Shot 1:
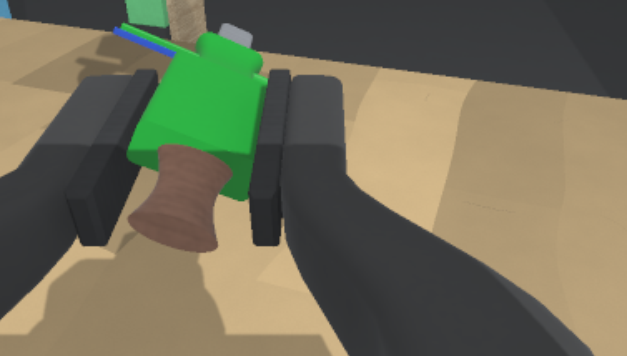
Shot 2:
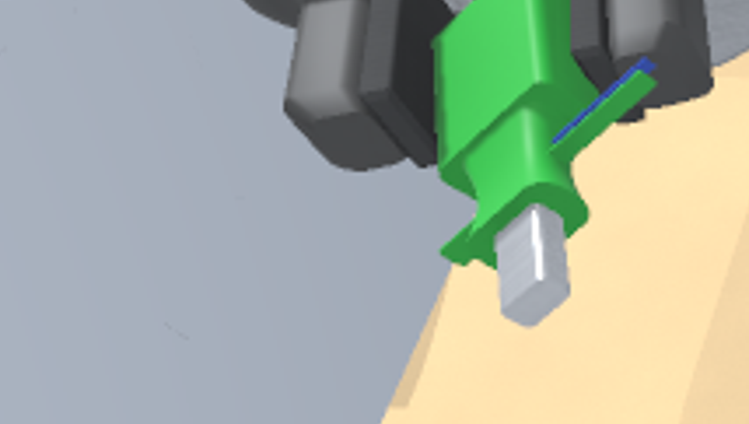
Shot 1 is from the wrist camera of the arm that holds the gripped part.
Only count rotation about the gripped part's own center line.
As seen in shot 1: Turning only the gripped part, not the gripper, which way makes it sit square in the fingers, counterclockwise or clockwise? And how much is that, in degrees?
counterclockwise, 26°

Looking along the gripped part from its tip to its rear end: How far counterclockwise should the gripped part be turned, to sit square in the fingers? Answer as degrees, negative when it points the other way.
-26

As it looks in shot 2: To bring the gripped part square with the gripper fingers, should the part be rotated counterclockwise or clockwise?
clockwise

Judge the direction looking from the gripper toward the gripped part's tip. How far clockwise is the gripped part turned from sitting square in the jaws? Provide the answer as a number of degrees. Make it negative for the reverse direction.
26
